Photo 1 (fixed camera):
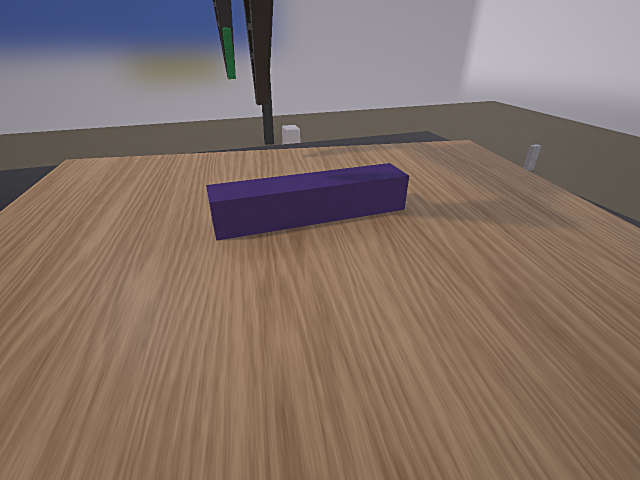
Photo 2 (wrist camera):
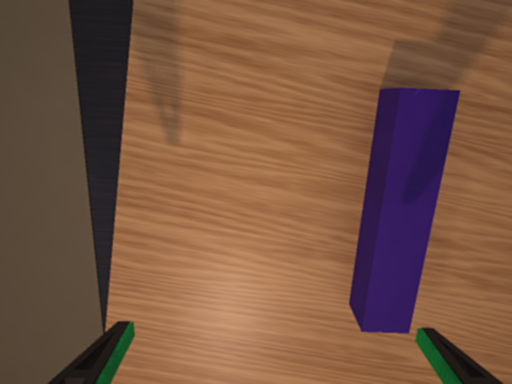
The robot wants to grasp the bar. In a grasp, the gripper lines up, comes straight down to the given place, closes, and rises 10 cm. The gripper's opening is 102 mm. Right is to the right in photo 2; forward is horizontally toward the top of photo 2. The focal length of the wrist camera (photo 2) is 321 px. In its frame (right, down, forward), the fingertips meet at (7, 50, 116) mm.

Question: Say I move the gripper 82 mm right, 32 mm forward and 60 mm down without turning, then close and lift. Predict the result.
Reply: It's held firmly, and lifts cleanly.
